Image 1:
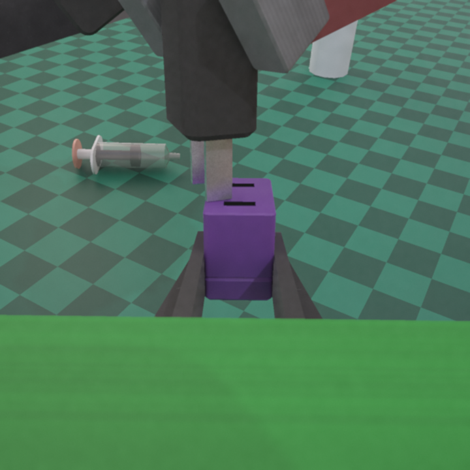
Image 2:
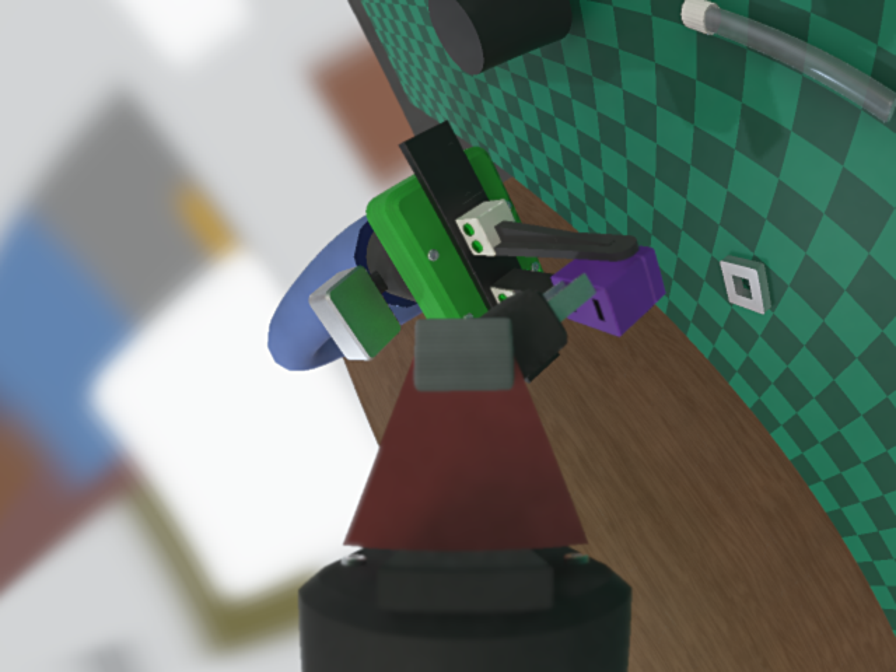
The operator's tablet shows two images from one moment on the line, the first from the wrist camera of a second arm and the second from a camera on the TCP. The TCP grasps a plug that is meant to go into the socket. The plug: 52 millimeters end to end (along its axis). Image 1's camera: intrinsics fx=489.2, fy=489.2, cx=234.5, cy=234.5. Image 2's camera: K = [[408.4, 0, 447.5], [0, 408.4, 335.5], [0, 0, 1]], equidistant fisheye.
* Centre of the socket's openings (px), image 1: (239, 193)
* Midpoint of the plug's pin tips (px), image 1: (210, 191)
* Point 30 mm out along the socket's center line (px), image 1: (241, 67)
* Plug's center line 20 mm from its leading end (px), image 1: (209, 110)
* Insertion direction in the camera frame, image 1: [-0.01, 0.90, 0.44]
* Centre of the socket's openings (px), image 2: (584, 305)
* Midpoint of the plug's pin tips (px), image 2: (578, 286)
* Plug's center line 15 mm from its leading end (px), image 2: (540, 315)
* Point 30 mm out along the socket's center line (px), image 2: (507, 366)
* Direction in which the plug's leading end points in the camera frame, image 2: [0.80, -0.57, 0.19]
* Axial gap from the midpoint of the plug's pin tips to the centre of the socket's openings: 0 mm
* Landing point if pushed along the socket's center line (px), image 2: (578, 285)
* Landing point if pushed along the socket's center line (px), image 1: (210, 191)
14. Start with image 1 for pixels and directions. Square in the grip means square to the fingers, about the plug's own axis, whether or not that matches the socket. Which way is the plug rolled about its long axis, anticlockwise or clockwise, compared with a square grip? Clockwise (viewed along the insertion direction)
Clockwise
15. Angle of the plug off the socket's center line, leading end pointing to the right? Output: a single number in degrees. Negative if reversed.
0
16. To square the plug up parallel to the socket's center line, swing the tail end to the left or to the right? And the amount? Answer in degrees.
0°
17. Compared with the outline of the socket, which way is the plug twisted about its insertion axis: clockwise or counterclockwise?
It's twisted counterclockwise.
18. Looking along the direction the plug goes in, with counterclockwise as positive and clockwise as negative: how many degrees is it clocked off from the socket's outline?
20°
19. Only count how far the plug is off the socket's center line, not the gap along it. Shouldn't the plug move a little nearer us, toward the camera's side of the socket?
Yes
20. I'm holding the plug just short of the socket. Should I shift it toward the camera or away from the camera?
I should shift it toward the camera.
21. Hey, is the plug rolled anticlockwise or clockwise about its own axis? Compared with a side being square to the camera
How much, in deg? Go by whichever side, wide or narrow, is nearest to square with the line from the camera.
17° anticlockwise
